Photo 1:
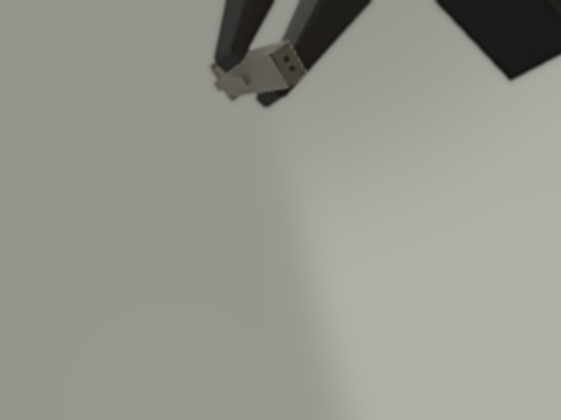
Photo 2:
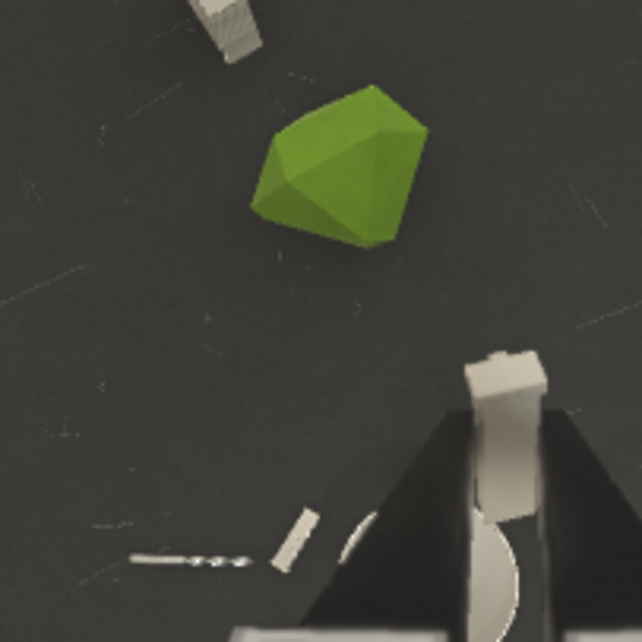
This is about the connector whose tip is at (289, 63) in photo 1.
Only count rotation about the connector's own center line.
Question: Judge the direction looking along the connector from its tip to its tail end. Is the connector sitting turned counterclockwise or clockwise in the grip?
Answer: clockwise

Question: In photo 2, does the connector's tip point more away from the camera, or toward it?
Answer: away
